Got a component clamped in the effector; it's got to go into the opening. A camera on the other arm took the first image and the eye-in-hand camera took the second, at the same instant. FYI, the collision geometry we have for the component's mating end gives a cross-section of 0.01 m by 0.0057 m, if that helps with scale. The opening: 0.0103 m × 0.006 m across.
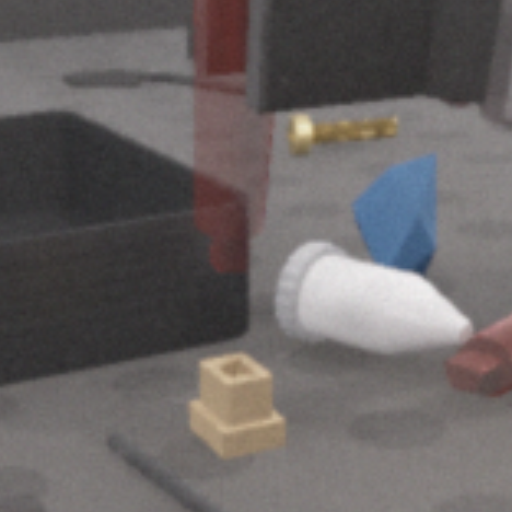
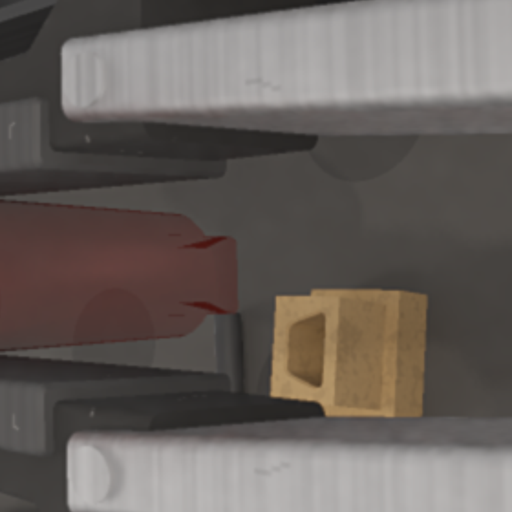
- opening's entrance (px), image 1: [235, 368]
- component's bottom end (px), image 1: [227, 265]
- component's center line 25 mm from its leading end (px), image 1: [233, 143]
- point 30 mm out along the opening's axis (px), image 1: [232, 225]
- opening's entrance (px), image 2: [304, 349]
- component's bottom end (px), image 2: [221, 275]
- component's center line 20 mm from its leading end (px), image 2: [107, 275]
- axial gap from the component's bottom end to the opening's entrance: 19.5 mm
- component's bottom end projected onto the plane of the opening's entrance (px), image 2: [321, 291]
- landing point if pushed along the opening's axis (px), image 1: [229, 354]

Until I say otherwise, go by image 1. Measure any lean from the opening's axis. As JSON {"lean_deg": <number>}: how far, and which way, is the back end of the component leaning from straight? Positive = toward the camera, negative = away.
{"lean_deg": 6}

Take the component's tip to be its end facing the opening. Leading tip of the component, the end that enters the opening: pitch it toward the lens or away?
Toward the lens

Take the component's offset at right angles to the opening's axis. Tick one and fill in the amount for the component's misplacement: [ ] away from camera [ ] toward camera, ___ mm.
Away from camera, 8.3 mm

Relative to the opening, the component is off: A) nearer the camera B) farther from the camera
B

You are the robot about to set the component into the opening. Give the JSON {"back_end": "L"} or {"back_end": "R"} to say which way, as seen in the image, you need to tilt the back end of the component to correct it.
{"back_end": "L"}
